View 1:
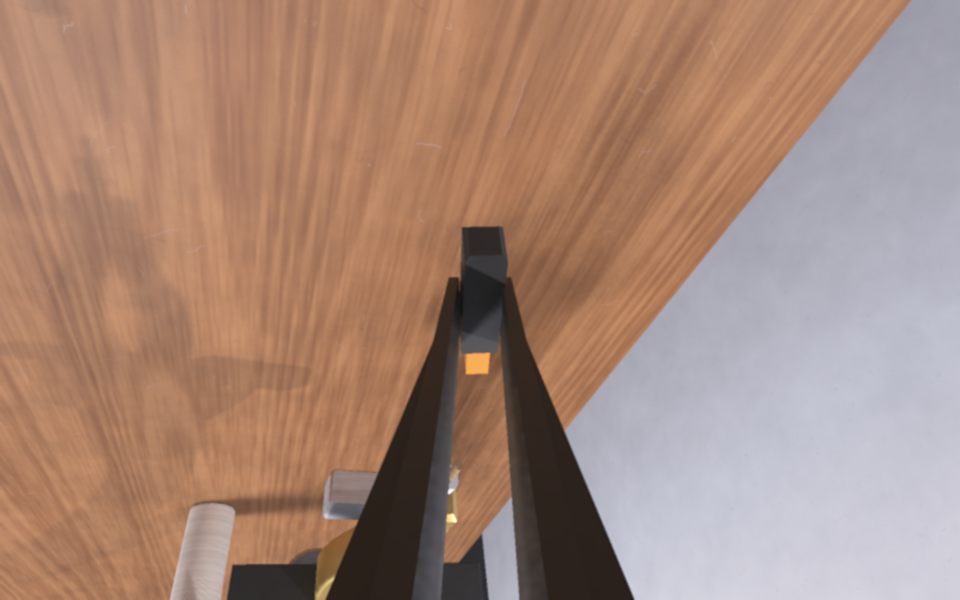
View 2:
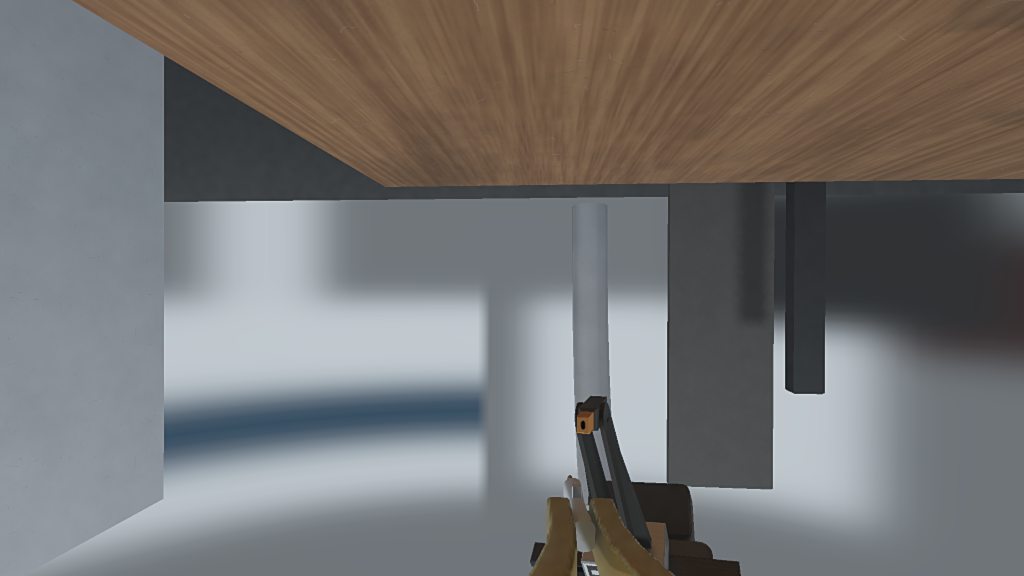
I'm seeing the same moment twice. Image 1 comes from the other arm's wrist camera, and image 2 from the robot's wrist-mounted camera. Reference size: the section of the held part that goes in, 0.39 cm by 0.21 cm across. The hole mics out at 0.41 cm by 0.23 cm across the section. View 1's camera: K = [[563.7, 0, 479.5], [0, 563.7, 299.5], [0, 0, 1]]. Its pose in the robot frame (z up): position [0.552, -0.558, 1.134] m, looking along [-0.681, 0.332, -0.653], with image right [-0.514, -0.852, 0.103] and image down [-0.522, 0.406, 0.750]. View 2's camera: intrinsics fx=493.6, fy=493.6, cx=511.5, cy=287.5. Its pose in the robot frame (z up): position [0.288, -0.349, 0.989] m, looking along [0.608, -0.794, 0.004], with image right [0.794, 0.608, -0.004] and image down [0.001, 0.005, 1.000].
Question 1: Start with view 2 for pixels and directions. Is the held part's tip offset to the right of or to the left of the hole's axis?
right
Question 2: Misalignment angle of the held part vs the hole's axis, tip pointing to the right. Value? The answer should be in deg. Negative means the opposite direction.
-18
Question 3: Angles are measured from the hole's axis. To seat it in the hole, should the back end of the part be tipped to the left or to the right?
left
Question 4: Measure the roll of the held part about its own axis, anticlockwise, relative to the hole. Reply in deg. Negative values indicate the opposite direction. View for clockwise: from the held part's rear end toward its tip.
0
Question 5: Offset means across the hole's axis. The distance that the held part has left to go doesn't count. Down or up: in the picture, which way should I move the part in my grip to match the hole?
up
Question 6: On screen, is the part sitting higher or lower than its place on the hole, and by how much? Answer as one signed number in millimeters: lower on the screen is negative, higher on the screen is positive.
-8.3 mm
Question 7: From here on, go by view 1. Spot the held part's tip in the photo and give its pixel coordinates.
[459, 464]
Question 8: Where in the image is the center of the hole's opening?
[475, 362]
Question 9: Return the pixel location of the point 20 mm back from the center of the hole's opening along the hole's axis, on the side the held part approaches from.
[473, 400]
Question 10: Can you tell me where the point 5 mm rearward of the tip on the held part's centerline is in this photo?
[454, 471]
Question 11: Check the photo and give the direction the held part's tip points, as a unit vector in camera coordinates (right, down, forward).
[0.34, -0.61, -0.71]
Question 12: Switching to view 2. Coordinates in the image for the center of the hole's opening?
[583, 425]
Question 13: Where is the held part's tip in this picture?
[569, 480]
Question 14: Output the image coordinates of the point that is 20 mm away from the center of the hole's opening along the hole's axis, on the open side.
[573, 436]
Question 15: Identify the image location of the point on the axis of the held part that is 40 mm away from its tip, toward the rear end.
[583, 532]
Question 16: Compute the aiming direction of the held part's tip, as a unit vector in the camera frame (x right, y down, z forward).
[0.03, 0.04, 1.00]
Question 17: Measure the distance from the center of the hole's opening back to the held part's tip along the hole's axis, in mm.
45.8 mm
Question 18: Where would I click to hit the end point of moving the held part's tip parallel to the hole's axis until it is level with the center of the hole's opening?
[592, 445]
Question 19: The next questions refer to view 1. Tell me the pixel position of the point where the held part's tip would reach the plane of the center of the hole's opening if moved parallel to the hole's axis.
[462, 391]
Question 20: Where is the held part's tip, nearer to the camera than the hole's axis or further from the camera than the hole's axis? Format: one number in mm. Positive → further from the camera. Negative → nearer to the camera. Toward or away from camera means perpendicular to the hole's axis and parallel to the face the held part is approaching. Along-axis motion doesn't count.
-8.7
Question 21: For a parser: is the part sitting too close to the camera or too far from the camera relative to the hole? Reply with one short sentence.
It is too close to the camera.
